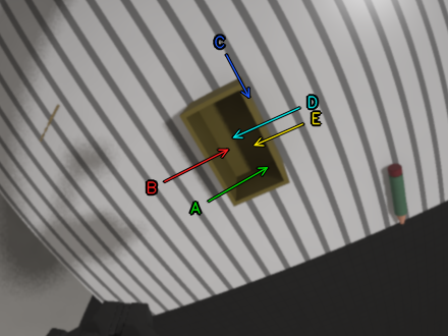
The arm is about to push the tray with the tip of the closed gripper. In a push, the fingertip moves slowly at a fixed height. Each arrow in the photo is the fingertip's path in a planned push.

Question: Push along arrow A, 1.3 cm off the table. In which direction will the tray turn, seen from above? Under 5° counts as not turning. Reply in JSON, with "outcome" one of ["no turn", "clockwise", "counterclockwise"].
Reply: {"outcome": "counterclockwise"}

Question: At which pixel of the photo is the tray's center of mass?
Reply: (237, 138)

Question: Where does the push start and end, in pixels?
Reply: From (208, 201) to (267, 167)
